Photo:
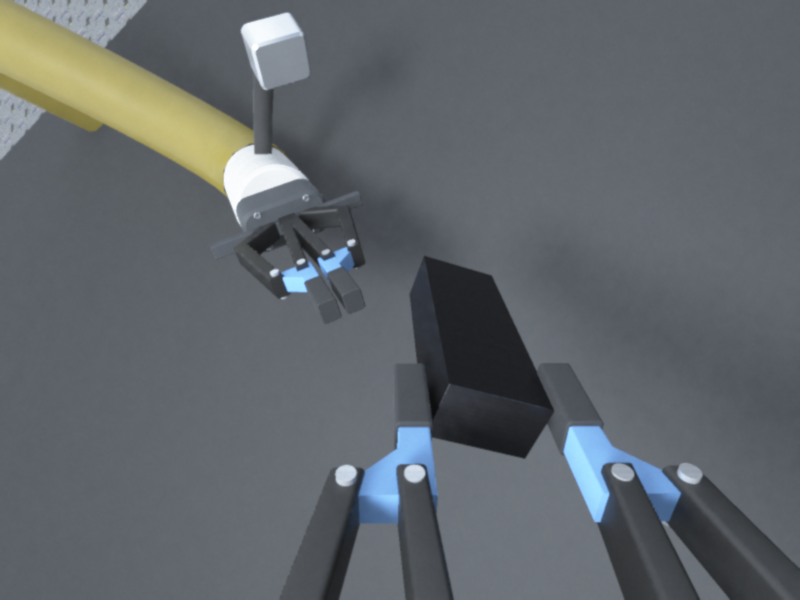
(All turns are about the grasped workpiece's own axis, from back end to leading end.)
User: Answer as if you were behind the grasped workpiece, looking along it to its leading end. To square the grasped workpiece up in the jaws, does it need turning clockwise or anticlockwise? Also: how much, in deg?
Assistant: 17 degrees anticlockwise

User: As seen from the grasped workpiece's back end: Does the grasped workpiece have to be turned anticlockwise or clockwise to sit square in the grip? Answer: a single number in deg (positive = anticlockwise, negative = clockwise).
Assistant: 17

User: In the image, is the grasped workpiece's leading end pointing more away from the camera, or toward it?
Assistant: away
